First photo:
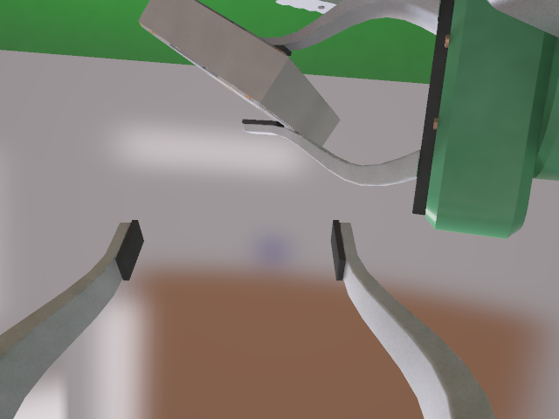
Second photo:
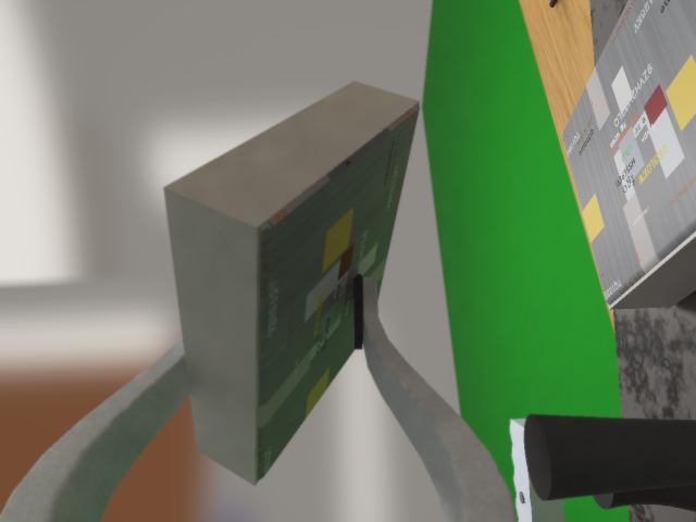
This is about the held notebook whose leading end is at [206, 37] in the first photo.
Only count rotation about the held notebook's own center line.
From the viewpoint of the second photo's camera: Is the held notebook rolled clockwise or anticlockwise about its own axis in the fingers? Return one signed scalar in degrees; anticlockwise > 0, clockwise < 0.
-28

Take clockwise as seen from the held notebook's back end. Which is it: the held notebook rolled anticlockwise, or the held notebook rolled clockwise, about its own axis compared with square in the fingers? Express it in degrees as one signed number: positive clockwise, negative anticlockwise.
-28

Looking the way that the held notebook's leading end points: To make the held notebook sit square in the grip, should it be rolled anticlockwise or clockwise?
Clockwise

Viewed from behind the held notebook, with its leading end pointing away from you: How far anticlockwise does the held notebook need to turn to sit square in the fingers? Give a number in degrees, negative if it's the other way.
-28
